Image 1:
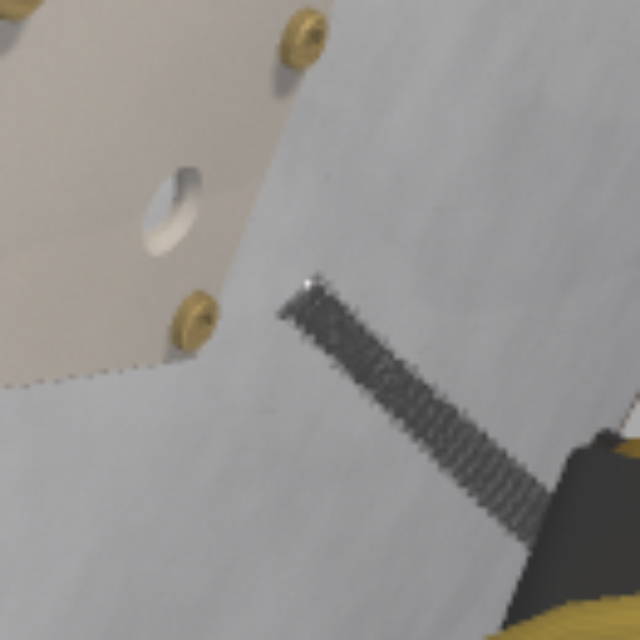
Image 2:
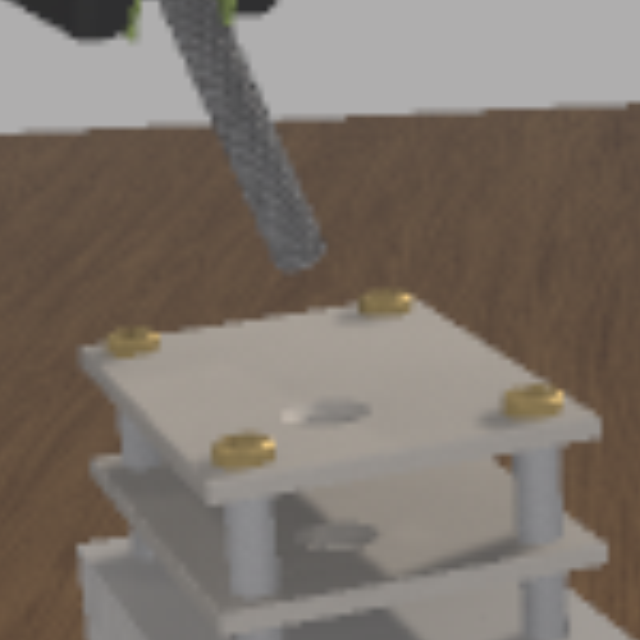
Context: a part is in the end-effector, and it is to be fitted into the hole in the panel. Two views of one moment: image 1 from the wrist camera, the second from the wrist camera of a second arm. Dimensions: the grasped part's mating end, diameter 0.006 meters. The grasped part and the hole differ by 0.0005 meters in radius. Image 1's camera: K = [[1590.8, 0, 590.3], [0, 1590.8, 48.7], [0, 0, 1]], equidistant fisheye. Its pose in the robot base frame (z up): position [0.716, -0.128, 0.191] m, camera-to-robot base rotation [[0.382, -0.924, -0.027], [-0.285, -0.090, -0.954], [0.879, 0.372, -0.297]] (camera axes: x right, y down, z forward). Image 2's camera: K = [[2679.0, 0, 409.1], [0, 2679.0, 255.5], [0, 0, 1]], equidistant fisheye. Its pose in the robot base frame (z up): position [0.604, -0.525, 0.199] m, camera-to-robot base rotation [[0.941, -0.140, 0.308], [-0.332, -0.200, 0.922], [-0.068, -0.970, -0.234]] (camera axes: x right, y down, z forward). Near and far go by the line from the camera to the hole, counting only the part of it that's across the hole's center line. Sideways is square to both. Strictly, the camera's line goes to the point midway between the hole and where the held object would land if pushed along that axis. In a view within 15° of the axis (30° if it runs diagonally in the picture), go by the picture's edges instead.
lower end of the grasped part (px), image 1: (297, 293)
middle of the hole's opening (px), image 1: (172, 211)
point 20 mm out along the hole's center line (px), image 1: (341, 300)
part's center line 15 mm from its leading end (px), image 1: (416, 406)
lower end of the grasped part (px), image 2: (300, 255)
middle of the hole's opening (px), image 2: (326, 412)
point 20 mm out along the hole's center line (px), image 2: (311, 231)
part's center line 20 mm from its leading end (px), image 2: (234, 105)
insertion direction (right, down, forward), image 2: [0.07, 0.97, 0.23]
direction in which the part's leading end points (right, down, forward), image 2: [0.32, 0.77, 0.55]
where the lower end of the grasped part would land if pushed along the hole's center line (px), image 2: (312, 407)
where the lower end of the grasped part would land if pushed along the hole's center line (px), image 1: (155, 216)
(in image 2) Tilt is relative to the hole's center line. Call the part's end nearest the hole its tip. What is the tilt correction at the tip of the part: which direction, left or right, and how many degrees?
Left, 16°
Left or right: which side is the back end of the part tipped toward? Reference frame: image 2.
Left
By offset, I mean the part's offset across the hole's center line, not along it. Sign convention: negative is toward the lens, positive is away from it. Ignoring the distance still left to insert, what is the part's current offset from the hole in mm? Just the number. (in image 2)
3
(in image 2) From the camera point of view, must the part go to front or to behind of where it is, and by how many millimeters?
To front, 3 mm
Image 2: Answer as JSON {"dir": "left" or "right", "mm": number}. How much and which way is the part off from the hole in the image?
{"dir": "left", "mm": 1}
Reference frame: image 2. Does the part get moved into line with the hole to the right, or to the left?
right
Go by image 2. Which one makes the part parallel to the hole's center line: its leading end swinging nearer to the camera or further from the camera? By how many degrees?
20° nearer
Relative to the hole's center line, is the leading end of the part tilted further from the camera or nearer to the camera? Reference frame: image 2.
further
